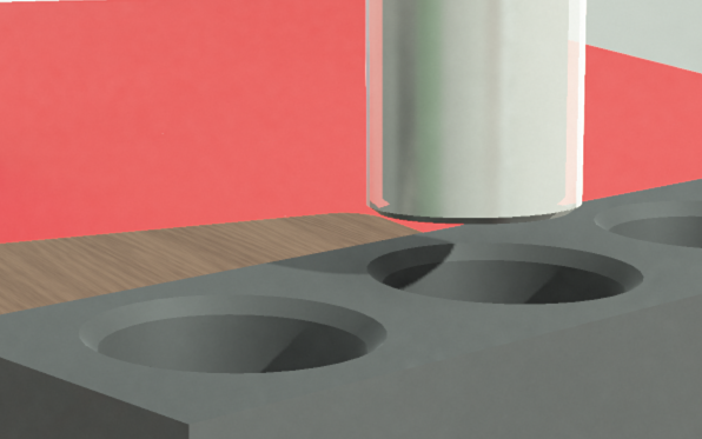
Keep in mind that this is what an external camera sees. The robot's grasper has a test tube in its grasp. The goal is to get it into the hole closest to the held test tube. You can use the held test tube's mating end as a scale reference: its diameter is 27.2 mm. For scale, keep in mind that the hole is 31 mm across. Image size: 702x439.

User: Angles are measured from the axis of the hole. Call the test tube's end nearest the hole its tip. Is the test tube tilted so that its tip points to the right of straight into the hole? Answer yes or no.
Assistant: yes

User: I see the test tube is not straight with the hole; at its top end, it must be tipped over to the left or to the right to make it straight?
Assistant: It must be tipped to the right.

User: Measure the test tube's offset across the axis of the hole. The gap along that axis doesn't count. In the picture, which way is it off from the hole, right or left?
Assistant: left

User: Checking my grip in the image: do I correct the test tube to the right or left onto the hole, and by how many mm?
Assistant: Right, 4 mm

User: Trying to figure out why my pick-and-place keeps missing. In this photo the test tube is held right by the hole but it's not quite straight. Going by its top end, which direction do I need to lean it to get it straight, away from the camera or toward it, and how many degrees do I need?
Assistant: Toward the camera, 3°

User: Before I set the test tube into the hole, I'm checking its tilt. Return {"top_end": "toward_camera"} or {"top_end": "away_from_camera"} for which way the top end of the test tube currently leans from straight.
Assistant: {"top_end": "away_from_camera"}

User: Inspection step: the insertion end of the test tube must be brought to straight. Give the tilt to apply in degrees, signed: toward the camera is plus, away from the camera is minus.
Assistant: -3°
